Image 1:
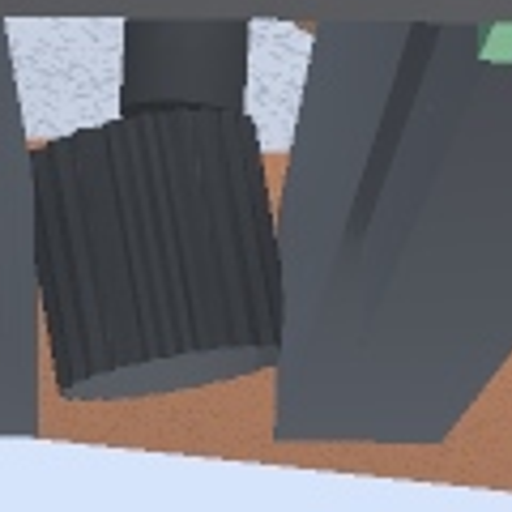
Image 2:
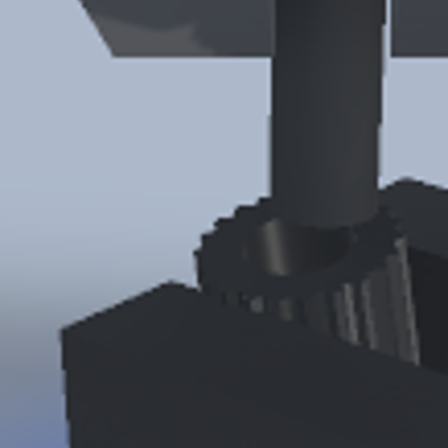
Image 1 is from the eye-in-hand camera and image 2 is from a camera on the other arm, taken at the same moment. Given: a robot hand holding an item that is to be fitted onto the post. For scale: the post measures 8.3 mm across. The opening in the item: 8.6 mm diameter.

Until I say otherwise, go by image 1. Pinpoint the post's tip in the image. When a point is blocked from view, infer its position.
(181, 118)

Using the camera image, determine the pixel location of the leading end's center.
(136, 146)

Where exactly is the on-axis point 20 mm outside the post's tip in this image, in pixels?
(161, 420)

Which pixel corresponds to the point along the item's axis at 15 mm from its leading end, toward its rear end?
(176, 370)

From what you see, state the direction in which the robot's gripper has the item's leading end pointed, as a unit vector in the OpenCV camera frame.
[-0.18, -0.98, -0.03]

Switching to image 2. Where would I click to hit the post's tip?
(323, 208)

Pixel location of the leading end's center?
(298, 243)

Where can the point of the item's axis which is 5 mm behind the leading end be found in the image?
(307, 298)

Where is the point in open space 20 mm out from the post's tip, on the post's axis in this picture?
(315, 444)

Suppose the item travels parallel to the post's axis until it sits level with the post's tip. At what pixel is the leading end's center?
(299, 217)

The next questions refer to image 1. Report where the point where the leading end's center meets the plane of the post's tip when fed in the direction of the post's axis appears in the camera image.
(138, 115)

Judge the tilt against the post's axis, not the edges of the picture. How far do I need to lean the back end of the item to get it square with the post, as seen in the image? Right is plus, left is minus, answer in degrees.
-14°

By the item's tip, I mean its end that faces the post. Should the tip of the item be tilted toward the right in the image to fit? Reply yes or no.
yes

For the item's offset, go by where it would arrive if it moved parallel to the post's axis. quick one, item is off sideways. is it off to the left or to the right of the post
to the left

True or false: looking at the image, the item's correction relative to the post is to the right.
True
